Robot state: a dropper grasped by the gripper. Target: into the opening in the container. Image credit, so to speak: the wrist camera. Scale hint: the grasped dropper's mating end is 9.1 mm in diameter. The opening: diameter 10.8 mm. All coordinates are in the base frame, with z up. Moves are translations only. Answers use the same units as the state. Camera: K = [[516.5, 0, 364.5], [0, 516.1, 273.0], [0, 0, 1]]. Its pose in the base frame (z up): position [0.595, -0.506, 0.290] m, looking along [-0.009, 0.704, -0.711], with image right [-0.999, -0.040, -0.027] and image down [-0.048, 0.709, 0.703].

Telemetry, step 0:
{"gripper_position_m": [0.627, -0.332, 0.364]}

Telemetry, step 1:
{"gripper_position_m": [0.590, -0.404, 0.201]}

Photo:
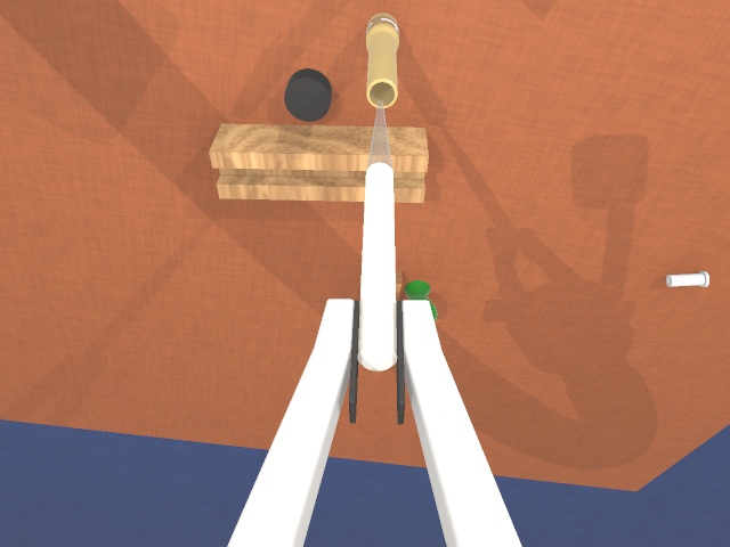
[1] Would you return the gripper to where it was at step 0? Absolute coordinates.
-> [0.627, -0.332, 0.364]
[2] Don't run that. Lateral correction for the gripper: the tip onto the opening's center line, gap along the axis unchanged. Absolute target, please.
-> [0.589, -0.404, 0.201]
